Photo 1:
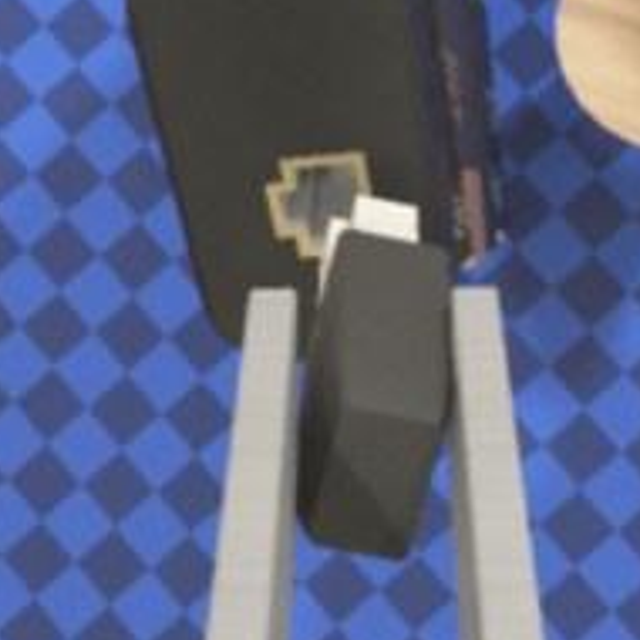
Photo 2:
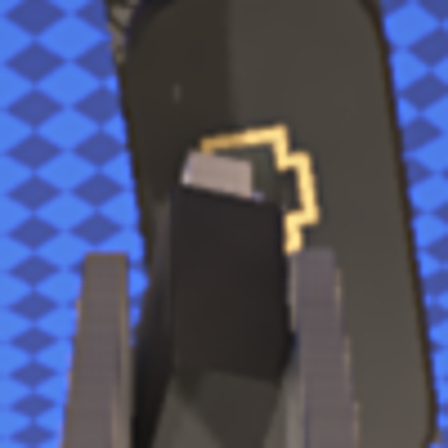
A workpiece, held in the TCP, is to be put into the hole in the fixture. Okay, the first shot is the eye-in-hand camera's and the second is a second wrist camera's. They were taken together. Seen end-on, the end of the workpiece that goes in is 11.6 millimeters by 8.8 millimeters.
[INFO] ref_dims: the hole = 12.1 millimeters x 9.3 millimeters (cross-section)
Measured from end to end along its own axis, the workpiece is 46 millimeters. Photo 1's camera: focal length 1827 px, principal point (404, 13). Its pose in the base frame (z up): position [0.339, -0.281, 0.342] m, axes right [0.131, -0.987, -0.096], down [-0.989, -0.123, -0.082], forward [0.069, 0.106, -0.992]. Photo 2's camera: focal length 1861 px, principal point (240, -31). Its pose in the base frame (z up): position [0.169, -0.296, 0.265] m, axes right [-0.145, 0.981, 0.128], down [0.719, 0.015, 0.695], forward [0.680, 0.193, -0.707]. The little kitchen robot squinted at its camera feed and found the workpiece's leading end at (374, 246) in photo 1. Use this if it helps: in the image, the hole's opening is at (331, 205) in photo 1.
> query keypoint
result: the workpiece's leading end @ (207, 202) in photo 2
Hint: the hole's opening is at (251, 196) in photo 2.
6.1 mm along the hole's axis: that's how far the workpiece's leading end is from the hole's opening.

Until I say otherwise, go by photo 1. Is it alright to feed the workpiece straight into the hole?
No. Swing the workpiece's back end 14° to the far side, pivoting on its tip. Twist it 22° counterclockwise, as seen from its back end. Move the workpiece 5.1 mm left. Then slide it straight in.
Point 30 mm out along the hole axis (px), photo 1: (316, 398)
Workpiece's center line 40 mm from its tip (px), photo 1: (375, 448)
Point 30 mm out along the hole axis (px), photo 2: (268, 264)
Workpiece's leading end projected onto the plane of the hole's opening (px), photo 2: (206, 190)
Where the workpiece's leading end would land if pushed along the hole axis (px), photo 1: (375, 211)
